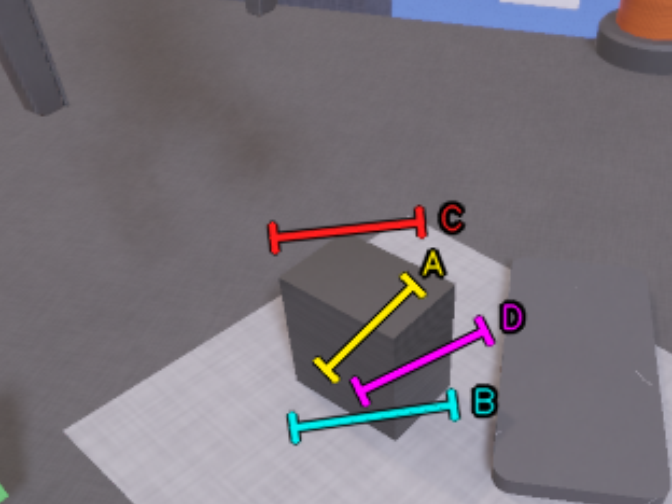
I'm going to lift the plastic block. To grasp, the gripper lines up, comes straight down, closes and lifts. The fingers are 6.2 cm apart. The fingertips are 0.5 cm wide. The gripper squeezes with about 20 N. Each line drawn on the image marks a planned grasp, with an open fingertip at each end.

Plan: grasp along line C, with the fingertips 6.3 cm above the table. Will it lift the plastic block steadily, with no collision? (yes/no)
no
